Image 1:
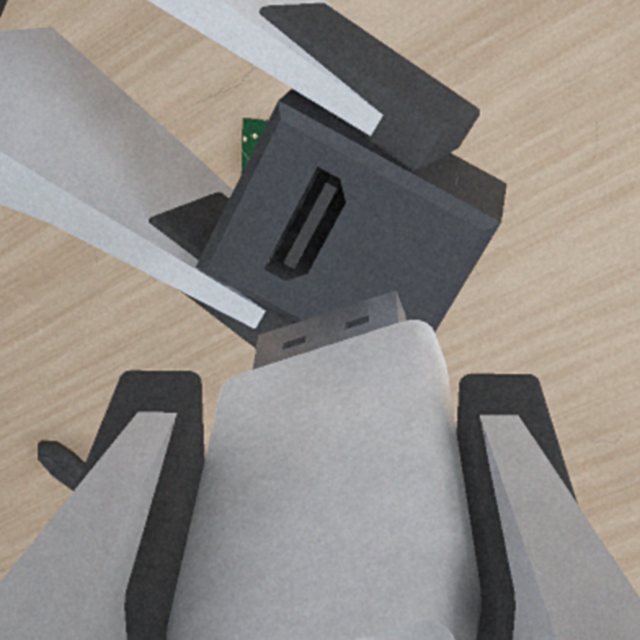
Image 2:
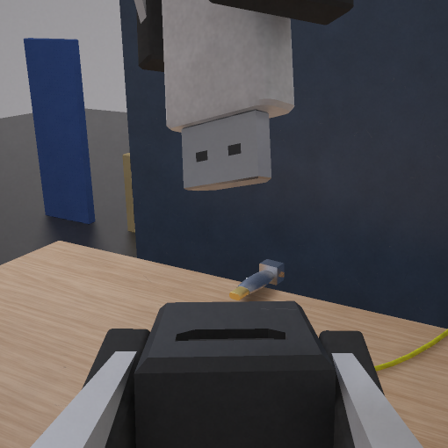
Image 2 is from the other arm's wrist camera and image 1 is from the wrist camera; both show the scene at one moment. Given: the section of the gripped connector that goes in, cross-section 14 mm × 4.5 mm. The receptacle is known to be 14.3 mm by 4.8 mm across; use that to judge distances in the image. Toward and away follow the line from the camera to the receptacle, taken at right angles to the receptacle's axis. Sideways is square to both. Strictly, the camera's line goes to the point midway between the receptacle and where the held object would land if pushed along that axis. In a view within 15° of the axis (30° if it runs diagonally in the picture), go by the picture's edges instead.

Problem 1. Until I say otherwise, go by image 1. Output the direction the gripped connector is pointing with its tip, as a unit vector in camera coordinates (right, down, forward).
[-0.02, -0.35, 0.94]
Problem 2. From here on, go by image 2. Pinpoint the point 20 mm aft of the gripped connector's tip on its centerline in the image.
(224, 43)
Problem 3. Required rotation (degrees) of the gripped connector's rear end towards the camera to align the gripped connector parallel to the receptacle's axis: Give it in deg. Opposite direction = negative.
10
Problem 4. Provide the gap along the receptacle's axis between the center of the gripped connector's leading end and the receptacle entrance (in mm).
19 mm
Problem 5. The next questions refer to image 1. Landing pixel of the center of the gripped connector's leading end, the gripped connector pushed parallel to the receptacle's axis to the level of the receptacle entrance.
(367, 261)
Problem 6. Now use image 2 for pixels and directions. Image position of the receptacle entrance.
(231, 334)
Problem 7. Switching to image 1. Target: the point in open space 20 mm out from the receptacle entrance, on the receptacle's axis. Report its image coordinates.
(263, 297)
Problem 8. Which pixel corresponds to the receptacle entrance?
(308, 228)
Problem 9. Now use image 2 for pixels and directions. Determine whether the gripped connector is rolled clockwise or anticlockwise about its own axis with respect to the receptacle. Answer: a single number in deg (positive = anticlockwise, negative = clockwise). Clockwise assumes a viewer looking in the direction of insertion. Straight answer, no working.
-43
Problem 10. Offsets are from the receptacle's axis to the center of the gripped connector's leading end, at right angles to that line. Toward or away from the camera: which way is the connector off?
Away from the camera
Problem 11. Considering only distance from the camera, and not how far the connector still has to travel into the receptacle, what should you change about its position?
Move it closer to the camera
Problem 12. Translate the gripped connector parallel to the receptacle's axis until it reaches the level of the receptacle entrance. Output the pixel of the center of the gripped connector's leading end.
(230, 318)
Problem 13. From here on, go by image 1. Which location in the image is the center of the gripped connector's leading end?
(334, 331)
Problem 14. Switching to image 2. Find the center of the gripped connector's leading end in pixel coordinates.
(230, 185)
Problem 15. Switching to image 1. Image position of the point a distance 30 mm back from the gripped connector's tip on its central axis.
(327, 530)
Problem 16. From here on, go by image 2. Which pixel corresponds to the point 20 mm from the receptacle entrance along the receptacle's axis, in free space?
(231, 180)
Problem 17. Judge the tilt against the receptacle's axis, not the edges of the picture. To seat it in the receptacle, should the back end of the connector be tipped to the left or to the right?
right
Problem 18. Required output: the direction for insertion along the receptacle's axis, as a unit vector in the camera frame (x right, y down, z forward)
[0.00, 0.99, 0.14]
